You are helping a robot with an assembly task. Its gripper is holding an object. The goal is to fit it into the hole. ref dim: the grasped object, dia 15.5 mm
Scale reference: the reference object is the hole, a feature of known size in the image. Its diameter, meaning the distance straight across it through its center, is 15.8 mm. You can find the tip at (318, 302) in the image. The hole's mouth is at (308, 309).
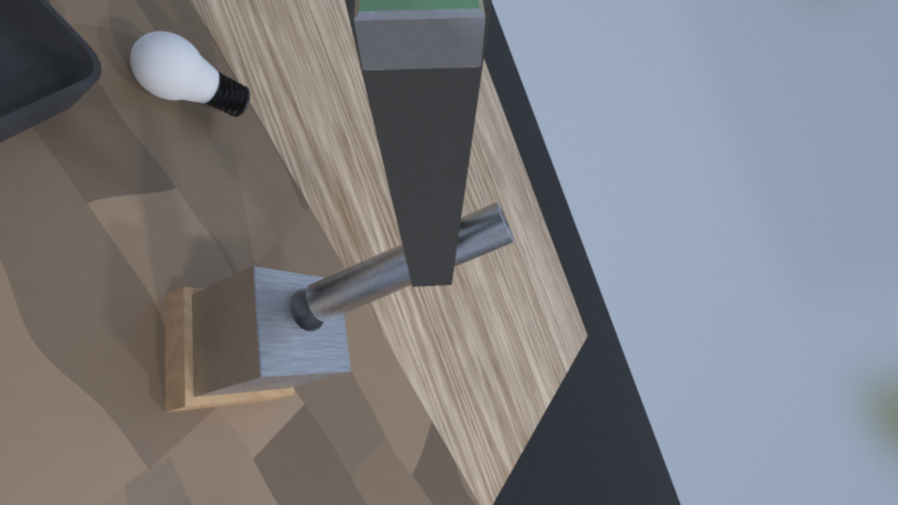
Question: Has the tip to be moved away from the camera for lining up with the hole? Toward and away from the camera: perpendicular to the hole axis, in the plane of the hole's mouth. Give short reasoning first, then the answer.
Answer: Tip at (318, 302), hole at (308, 309)
Gap along the axis ≈ 4.0 mm
Pushed straight in, it lands at (311, 305)
Its miss has a component of 4.2 px away from the camera
Scale that way ≈ 1.94 px/mm
Offset = 4.2 / 1.94 = 2.2 mm
=> no
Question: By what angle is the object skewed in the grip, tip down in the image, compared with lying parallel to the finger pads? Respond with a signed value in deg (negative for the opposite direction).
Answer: 11
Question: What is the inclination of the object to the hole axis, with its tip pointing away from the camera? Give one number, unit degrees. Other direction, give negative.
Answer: -16
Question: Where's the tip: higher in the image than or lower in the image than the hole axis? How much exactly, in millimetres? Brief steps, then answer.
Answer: Tip at (318, 302), hole at (308, 309)
Gap along the axis ≈ 4.0 mm
Pushed straight in, it lands at (311, 305)
Its miss has a component of 2.9 px up in the image
Scale that way ≈ 2.6 px/mm
Offset = 2.9 / 2.6 = 1.1 mm
=> 1.1 mm higher
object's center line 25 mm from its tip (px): (375, 278)
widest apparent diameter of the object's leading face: 40 px
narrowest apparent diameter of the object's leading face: 20 px
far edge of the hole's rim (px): (322, 304)
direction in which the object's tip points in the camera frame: [-0.90, 0.39, 0.20]
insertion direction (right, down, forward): [-0.83, 0.31, 0.46]
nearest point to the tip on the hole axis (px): (315, 306)
